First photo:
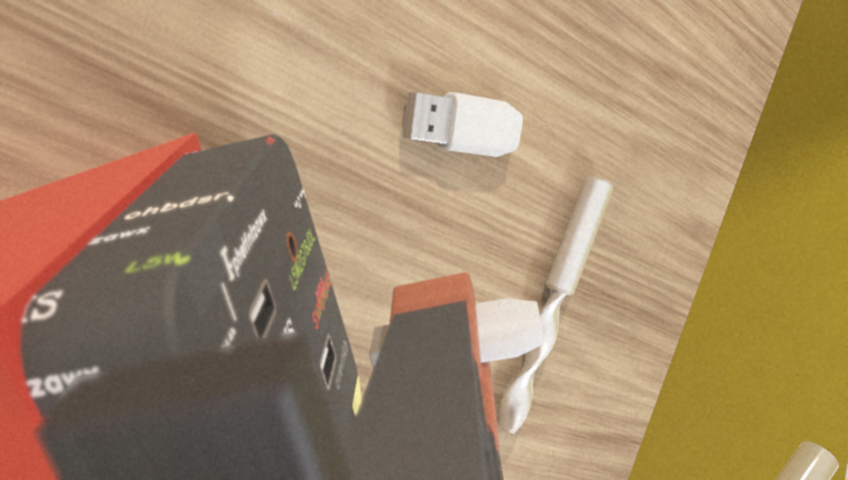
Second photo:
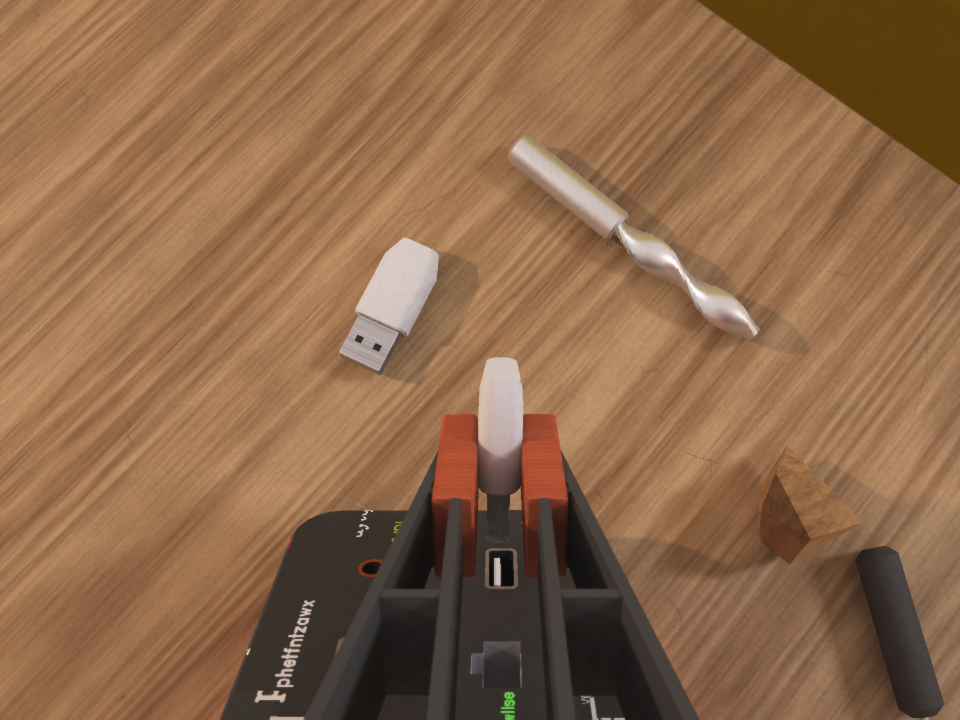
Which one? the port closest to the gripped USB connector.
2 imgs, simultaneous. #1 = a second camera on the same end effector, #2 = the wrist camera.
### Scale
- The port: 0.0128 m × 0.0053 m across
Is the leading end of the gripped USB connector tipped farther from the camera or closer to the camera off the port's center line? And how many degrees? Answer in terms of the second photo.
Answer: farther, 1 deg
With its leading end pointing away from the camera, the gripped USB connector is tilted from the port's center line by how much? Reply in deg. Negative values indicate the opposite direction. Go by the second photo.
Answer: 1
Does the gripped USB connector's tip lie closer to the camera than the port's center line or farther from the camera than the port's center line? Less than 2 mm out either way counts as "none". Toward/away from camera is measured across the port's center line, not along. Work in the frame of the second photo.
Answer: none
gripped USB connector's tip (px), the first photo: (373, 348)
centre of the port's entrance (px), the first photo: (328, 361)
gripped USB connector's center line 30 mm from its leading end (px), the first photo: (512, 326)
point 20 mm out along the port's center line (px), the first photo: (418, 343)
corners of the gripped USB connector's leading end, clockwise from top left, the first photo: (374, 326), (378, 343), (373, 372), (368, 353)
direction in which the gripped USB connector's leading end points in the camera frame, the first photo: [-0.98, 0.17, 0.11]
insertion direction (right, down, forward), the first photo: [-0.97, 0.20, 0.10]
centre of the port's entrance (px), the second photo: (501, 568)
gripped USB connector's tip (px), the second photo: (497, 526)
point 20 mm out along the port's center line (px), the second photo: (500, 486)
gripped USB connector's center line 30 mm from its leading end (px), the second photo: (501, 396)
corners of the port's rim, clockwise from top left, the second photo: (489, 550), (513, 550), (514, 586), (488, 586)
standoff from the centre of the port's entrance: 10 mm
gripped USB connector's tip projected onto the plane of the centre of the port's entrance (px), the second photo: (497, 567)
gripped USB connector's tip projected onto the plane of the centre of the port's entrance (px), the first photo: (327, 357)
